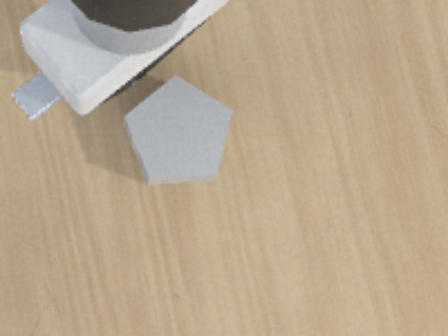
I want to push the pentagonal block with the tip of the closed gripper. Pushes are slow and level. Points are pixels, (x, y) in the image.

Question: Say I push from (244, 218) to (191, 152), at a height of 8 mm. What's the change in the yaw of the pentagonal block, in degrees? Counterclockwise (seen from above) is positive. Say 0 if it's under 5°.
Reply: 0
